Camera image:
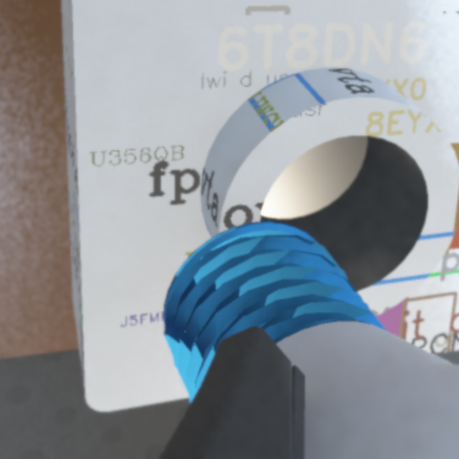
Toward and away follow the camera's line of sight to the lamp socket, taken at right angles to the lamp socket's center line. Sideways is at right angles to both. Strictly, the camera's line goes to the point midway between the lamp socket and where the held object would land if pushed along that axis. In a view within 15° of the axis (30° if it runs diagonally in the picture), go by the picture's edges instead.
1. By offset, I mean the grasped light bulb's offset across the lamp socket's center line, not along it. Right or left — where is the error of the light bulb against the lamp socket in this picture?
Left
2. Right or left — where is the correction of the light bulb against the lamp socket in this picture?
Right
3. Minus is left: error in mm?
-18.0 mm
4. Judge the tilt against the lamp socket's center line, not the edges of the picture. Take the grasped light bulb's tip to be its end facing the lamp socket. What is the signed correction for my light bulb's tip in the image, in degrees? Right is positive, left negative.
3°
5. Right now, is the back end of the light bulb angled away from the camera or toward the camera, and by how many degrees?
Away from the camera, 3 degrees
